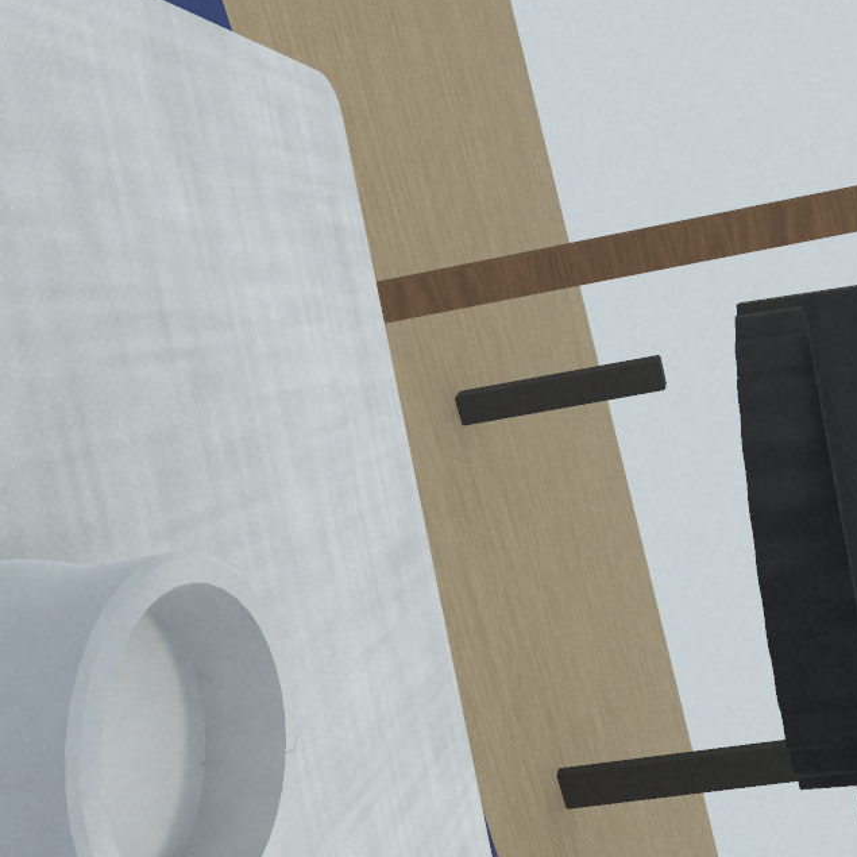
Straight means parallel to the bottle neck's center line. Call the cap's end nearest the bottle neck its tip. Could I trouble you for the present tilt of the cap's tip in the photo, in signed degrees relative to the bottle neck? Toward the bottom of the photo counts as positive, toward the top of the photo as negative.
-2°

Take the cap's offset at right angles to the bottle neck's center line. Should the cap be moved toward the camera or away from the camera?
away from the camera

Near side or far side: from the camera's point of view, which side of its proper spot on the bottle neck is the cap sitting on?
Near side

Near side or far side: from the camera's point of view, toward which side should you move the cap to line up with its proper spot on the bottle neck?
Far side

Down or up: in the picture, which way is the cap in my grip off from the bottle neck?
up
